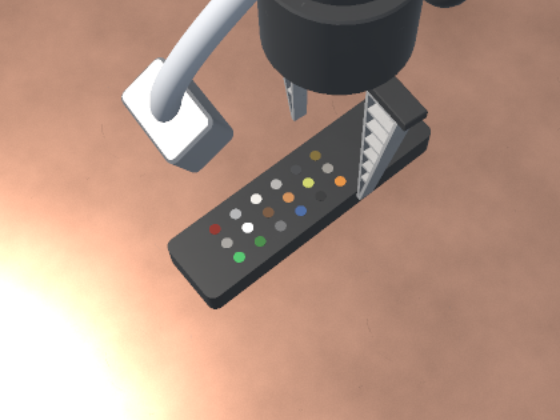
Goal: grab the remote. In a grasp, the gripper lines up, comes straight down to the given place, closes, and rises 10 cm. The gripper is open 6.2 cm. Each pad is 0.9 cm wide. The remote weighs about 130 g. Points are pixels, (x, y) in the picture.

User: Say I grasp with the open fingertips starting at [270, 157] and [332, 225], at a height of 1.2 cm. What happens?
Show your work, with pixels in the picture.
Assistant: Way in: clear.
The fingers overlap it by 0.8 cm from their tips.
Width at the pads: 4.7 cm
Once gripped, the pads press on it head-on.
Weight: about 130 g
Center of mass: [303, 193], 0.0 cm horizontally from the middle of where it's gripped
The pads can hold that.
Answer: It's held firmly, and lifts cleanly.
